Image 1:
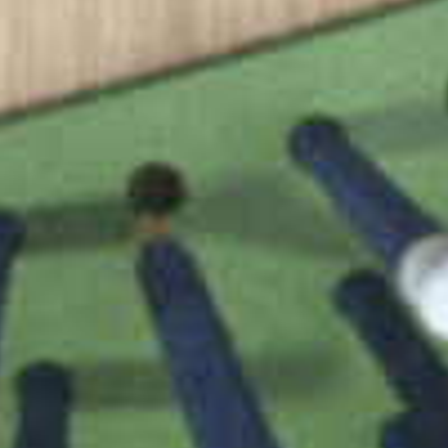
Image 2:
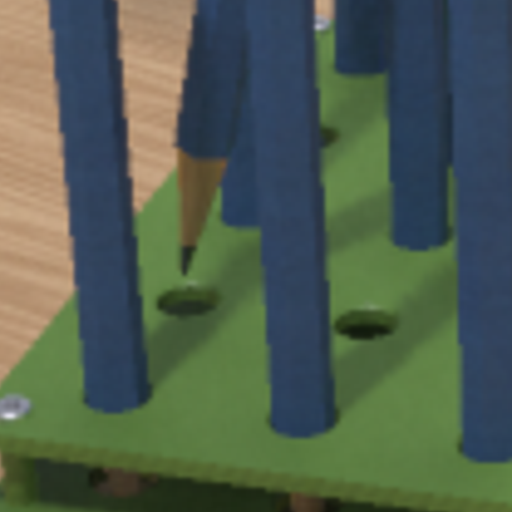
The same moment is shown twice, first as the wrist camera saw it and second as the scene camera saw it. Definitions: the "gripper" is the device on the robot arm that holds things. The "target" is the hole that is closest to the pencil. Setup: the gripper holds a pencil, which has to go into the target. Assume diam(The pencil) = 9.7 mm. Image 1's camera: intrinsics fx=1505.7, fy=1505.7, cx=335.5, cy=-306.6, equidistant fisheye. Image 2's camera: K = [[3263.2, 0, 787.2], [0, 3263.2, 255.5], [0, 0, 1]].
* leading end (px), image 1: (143, 208)
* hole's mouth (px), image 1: (156, 191)
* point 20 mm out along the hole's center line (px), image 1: (162, 215)
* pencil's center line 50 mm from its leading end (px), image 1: (192, 337)
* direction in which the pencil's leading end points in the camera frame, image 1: [-0.26, -0.05, 0.97]
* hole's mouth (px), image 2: (187, 298)
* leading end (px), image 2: (184, 273)
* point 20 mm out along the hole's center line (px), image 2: (179, 189)
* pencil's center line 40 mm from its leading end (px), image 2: (219, 51)
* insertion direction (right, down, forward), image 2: [-0.02, 0.87, 0.49]
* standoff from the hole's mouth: 6.5 mm
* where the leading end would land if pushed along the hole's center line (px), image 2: (186, 308)
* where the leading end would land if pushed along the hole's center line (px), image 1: (141, 200)
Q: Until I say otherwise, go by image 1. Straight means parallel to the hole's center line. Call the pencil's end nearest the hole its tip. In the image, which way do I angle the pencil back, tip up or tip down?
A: Tip down
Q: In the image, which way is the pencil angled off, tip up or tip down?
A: Tip up
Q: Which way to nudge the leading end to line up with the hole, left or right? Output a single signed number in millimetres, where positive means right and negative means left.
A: 2.6
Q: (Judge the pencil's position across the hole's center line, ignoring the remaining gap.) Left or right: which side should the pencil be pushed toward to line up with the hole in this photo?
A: right
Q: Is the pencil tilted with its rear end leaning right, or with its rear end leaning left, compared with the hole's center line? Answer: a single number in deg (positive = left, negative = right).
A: -6
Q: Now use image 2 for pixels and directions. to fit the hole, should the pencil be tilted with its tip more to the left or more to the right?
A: right
